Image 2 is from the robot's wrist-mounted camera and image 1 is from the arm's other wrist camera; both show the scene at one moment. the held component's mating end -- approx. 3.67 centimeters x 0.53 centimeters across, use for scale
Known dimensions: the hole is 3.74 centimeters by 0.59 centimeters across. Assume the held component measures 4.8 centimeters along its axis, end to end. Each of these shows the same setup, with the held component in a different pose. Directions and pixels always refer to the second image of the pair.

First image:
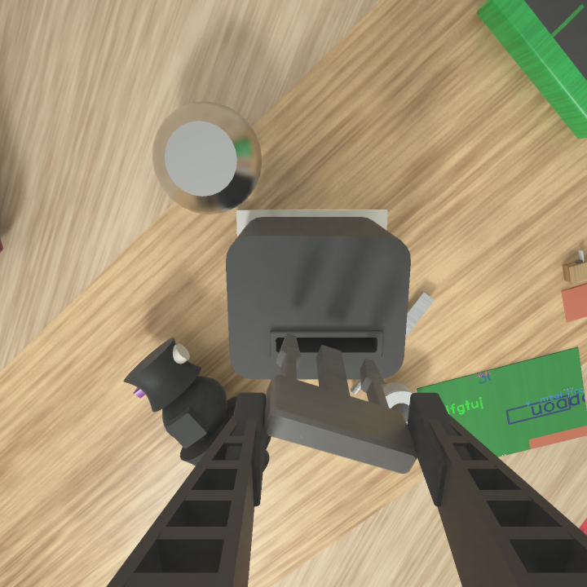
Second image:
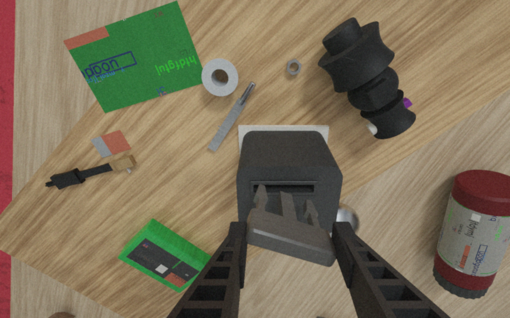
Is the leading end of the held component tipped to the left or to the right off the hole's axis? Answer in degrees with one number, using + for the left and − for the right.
+1
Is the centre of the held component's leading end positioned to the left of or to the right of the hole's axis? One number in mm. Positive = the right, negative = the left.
-0.2
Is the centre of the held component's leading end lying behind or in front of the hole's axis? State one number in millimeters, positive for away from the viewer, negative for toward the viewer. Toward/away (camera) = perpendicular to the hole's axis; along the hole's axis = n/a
+0.1
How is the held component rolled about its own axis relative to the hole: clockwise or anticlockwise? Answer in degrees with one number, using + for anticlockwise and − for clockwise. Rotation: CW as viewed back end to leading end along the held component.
-20
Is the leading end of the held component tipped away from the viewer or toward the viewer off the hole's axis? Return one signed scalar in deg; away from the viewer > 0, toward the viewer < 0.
+6

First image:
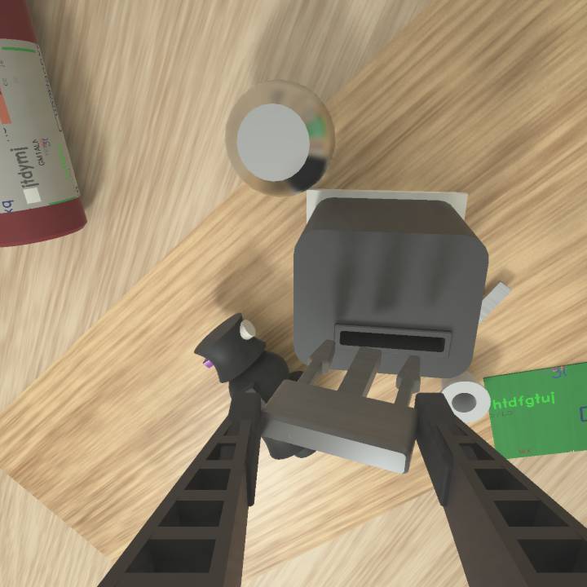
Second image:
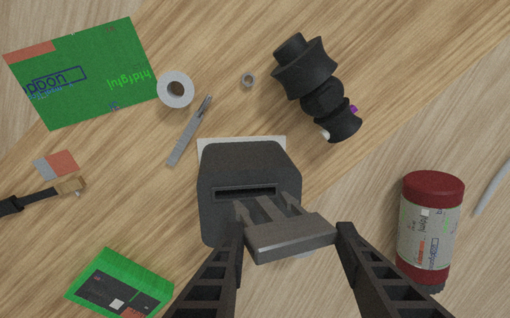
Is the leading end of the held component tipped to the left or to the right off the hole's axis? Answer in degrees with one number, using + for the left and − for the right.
+13
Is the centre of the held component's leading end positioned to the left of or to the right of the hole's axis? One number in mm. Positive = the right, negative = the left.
+7.3
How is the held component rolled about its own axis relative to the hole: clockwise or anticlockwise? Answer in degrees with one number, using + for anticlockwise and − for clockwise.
0

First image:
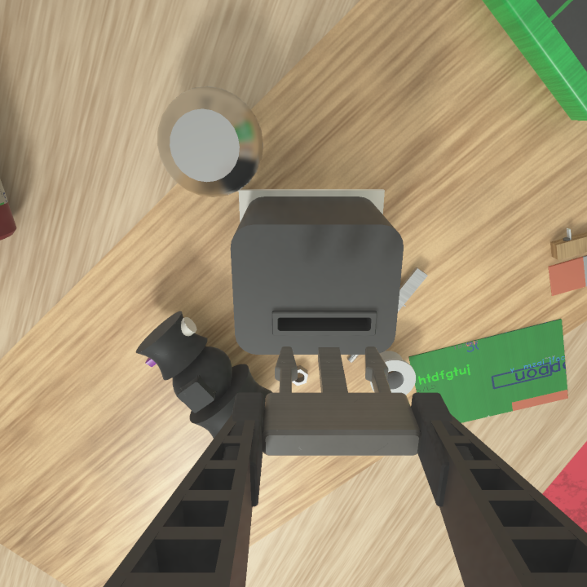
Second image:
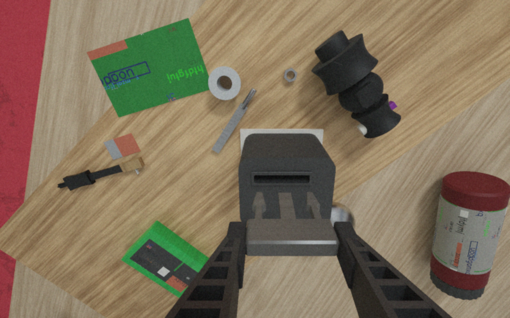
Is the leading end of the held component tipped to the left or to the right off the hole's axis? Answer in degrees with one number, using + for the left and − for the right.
0
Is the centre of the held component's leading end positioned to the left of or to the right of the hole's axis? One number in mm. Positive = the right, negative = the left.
0.0
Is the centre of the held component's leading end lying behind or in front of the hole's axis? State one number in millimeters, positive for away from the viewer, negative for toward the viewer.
0.0
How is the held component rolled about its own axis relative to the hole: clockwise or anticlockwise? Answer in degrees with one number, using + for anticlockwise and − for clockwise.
0
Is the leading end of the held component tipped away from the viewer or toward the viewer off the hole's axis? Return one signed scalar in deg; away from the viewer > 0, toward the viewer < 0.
0

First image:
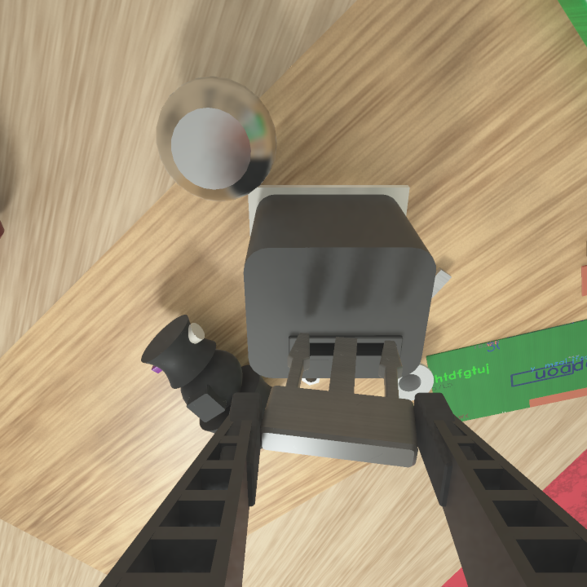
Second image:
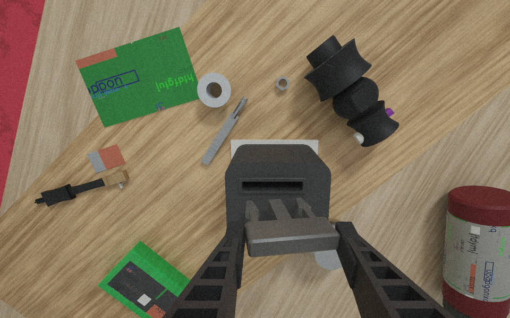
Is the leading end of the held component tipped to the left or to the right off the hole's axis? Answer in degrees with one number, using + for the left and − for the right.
+9
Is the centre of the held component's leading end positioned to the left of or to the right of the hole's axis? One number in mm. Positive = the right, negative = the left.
+0.1
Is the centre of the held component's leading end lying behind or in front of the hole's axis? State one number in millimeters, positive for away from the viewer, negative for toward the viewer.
+8.2
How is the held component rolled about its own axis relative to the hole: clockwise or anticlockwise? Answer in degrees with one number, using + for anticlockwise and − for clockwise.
0

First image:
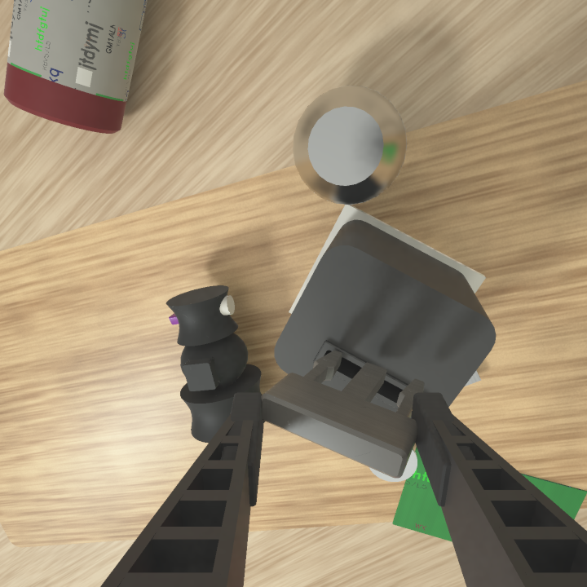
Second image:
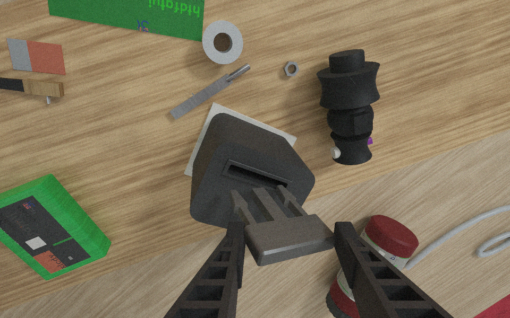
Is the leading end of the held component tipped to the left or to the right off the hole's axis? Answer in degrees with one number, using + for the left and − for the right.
+12
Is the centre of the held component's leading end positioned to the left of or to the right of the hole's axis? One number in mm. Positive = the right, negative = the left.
-3.5
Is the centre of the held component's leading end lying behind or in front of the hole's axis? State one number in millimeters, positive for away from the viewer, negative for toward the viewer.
+4.9
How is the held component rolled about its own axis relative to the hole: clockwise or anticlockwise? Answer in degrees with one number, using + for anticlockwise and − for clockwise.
+16
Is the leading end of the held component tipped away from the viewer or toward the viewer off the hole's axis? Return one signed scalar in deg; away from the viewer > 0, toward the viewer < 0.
-9
